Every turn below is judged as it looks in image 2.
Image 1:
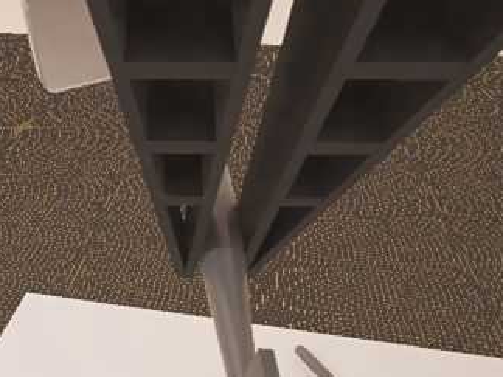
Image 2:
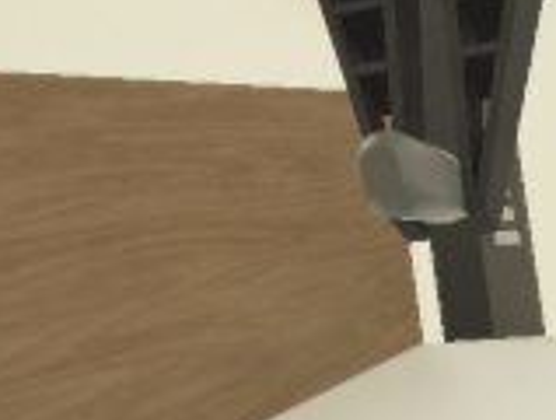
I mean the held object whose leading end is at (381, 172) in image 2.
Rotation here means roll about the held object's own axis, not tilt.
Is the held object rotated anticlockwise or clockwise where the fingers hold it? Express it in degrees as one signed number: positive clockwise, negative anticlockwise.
-6.0
